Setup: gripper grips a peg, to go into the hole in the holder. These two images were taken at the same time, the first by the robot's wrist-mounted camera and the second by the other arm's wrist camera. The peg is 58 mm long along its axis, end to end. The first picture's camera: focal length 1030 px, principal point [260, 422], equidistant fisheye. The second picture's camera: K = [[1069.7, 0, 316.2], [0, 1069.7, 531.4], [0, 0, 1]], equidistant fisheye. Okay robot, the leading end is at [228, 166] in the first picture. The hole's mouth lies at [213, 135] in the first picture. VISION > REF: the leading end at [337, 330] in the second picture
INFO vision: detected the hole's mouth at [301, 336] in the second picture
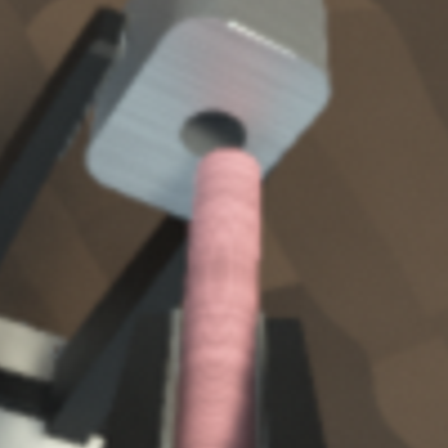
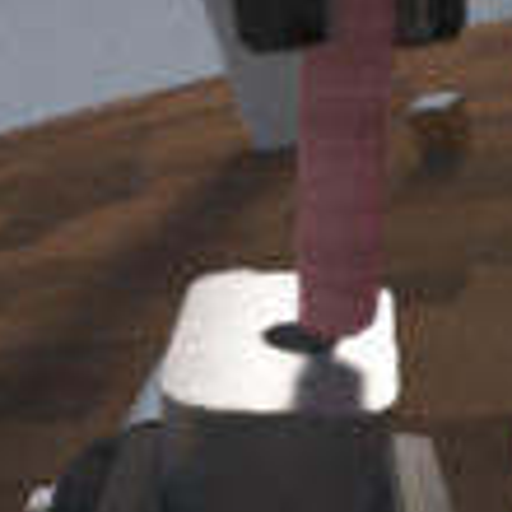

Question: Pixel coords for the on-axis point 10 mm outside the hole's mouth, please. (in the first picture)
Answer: [211, 180]

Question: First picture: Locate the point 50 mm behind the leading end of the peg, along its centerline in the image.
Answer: [214, 438]

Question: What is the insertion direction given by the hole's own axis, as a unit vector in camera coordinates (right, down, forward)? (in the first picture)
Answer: [0.01, -0.84, 0.54]

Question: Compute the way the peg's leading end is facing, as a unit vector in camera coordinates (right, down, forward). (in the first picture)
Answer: [0.02, -0.82, 0.57]

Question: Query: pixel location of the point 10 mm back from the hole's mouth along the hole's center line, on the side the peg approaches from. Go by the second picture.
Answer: [304, 259]

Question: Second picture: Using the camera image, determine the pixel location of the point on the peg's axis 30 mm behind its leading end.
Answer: [345, 76]

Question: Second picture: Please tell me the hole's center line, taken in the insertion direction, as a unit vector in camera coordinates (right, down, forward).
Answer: [-0.05, 0.81, 0.59]

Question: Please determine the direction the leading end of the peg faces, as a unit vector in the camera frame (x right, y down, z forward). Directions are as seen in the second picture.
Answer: [-0.02, 0.82, 0.57]

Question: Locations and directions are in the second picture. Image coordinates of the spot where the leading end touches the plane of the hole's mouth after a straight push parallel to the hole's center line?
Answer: [336, 348]

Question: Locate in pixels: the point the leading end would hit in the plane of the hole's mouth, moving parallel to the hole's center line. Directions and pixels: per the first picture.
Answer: [229, 156]

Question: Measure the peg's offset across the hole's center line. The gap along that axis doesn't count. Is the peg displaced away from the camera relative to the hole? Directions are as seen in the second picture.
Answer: No

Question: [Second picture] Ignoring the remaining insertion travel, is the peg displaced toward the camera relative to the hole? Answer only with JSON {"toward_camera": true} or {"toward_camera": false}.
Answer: {"toward_camera": true}

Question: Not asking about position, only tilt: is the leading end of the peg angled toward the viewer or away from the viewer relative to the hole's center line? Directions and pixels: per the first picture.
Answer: away

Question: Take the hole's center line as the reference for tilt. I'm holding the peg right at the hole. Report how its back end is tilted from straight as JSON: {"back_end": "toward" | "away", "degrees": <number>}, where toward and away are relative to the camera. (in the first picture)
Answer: {"back_end": "toward", "degrees": 2.0}
